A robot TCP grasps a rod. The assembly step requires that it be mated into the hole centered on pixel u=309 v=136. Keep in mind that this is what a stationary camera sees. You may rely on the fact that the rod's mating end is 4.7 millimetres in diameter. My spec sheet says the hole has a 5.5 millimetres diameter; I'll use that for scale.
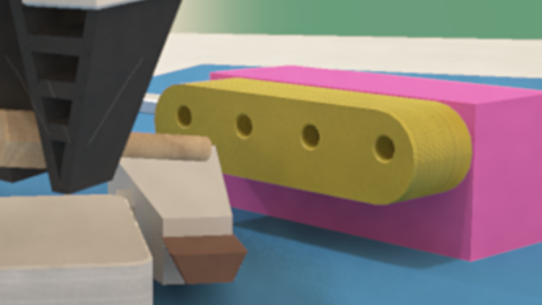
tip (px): (204, 149)
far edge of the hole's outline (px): (300, 137)
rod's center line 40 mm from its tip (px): (17, 138)
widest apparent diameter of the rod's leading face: 25 px
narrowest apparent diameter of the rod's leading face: 16 px
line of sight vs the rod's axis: 51 deg
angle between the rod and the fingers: 75 deg
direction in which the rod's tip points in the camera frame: [0.80, 0.06, 0.60]
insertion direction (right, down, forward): [0.76, -0.09, 0.65]
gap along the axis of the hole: 57 mm
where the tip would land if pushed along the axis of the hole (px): (399, 119)

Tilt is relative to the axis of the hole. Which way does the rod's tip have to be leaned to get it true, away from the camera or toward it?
Away

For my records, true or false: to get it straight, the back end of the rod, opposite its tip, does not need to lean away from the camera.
True

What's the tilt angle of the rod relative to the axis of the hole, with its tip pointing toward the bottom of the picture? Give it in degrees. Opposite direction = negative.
9

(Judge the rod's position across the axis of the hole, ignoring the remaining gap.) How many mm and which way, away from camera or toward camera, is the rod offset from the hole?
27 mm toward the camera.

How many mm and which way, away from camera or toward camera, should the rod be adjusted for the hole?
27 mm away from the camera.

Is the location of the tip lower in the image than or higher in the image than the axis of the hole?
higher

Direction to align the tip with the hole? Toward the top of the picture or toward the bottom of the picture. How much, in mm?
down, 1 mm
